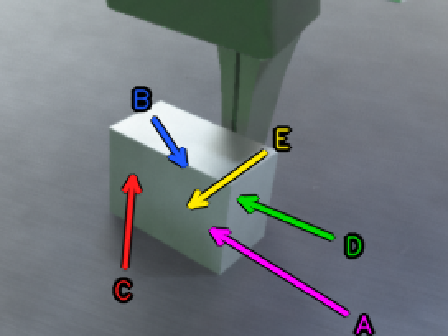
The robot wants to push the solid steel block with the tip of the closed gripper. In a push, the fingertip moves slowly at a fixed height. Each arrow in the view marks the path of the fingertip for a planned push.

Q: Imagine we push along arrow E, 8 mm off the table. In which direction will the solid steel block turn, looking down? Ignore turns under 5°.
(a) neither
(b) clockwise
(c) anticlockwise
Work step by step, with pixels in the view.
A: The push goes from (264, 152) to (191, 205).
In the view, it goes mostly left.
The center of mass is at (188, 183). Projected to the push's height, it's at (186, 209).
The push's line passes through the center of mass.
Pushing left, through the center of mass, slides it with almost no turn.
Answer: a
